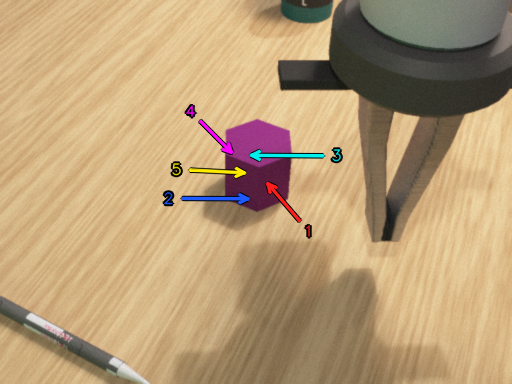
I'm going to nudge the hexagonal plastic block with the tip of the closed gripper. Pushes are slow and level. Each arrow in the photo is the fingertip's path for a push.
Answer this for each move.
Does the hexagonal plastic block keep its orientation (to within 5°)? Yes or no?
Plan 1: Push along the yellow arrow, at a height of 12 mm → Yes
